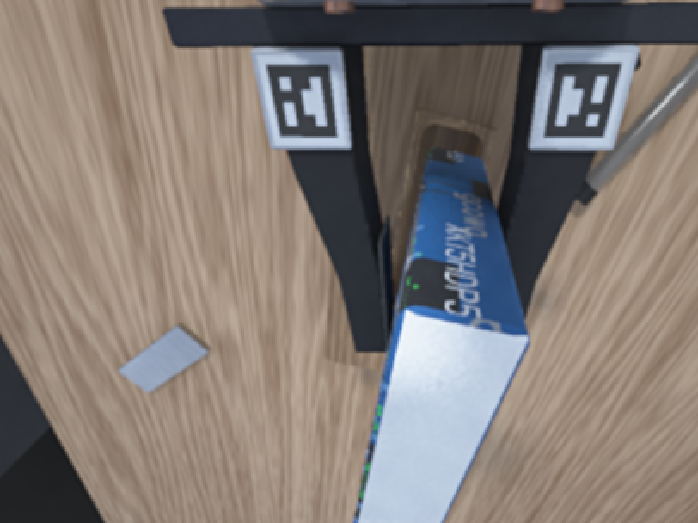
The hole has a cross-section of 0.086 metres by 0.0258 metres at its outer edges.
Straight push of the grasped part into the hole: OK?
Yes. It's lined up and straight, so push it straight in.

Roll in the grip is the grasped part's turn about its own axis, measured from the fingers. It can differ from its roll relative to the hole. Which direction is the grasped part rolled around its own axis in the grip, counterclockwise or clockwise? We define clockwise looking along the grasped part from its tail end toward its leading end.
clockwise
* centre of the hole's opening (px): (431, 233)
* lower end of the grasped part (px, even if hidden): (431, 259)
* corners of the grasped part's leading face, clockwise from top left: (431, 146), (483, 159), (430, 342), (392, 334)
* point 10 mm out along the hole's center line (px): (430, 241)
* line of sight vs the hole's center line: 21 deg
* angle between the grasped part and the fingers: 91 deg
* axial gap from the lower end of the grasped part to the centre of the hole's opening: 30.5 mm
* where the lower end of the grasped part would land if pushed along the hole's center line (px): (432, 231)
